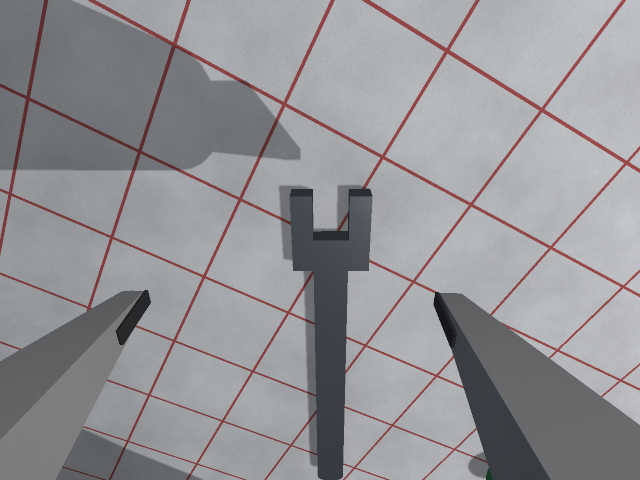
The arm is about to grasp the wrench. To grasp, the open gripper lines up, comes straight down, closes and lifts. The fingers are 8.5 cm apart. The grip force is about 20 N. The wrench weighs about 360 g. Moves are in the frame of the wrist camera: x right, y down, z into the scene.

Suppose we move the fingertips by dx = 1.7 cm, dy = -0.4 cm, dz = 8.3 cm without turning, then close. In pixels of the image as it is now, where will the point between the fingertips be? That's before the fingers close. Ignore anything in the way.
(336, 266)

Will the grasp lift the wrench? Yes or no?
No
